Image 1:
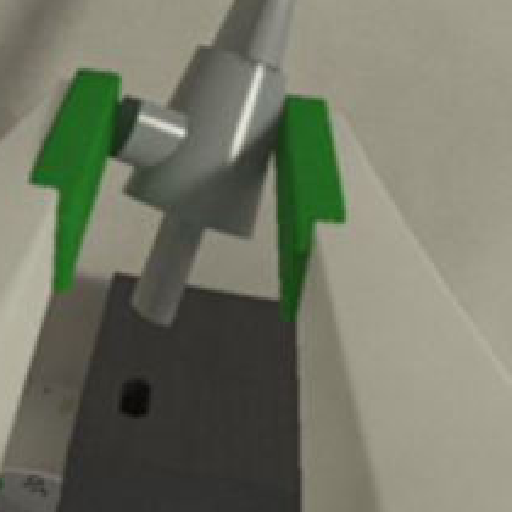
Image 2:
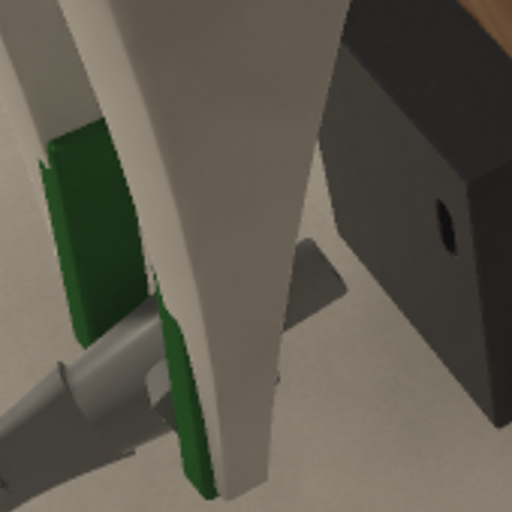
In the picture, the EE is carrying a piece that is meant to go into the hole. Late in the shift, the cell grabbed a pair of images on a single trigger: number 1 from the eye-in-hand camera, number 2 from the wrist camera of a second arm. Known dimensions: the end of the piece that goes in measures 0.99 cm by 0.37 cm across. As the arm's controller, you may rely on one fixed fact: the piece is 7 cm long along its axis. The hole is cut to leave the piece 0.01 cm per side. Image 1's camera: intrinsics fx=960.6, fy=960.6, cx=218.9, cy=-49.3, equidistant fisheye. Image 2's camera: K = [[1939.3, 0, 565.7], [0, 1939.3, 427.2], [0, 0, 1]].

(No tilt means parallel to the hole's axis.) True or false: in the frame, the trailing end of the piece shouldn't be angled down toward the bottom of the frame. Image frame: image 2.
True
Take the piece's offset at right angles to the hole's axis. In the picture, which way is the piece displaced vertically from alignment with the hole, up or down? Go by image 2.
Up
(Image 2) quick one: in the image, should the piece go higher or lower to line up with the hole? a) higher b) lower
b
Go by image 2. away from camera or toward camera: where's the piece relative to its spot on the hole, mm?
toward camera, 4.3 mm
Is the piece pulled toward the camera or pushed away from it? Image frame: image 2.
pulled
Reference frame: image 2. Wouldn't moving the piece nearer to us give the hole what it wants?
No
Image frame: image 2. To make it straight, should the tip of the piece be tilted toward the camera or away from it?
The tip should be tilted 21° away from the camera.
